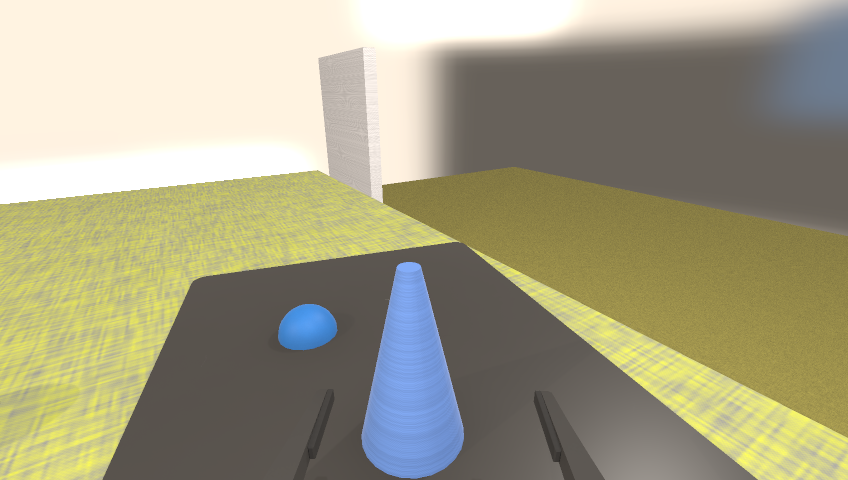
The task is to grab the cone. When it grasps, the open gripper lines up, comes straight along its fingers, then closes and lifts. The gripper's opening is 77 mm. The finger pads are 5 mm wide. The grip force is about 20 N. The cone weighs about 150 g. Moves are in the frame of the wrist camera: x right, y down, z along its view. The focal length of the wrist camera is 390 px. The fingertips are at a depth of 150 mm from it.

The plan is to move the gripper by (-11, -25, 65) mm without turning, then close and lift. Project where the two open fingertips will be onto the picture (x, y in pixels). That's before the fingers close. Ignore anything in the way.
(342, 303) and (481, 303)

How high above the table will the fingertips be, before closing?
96 mm

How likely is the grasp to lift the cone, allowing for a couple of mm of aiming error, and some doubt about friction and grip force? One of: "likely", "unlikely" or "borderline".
borderline
